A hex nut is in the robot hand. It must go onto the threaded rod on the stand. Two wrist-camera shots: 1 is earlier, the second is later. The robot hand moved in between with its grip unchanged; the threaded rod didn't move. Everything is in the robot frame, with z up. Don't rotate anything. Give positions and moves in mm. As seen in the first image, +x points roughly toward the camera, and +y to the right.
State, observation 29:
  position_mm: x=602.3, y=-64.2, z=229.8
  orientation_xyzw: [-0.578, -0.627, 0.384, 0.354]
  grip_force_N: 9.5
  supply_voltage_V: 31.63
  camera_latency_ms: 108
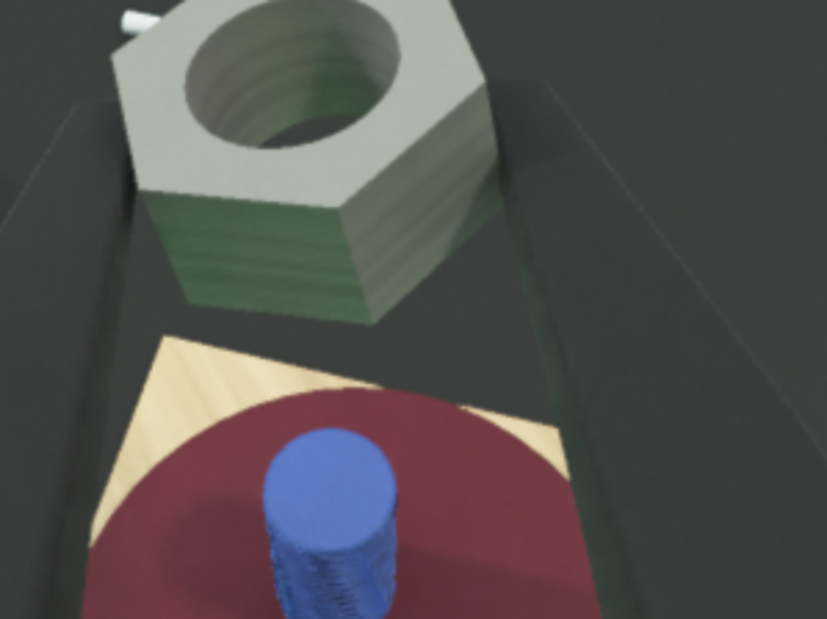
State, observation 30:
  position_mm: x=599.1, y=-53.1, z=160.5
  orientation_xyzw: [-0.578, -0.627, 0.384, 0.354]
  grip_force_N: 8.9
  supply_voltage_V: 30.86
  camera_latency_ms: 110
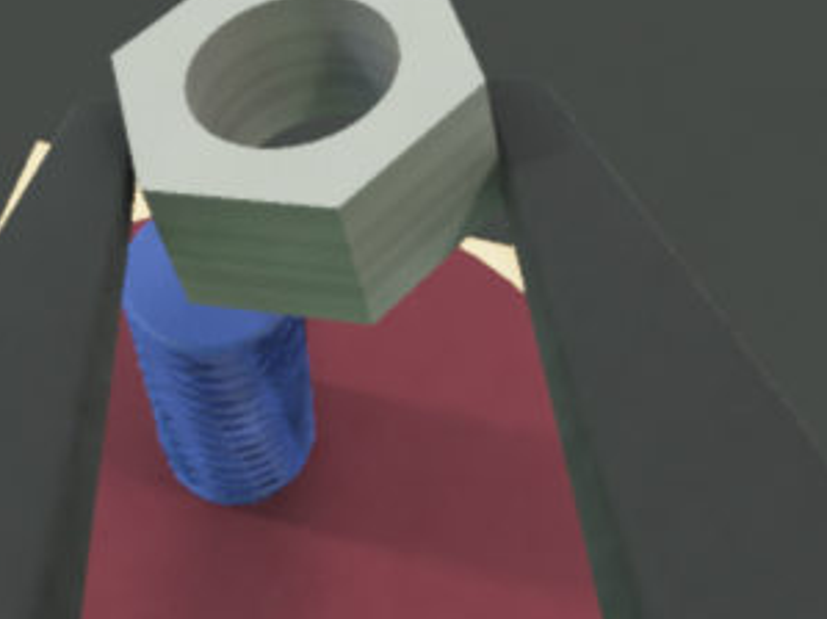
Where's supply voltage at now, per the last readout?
30.86 V

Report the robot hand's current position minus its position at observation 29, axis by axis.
x=-3.2, y=11.1, z=-69.3
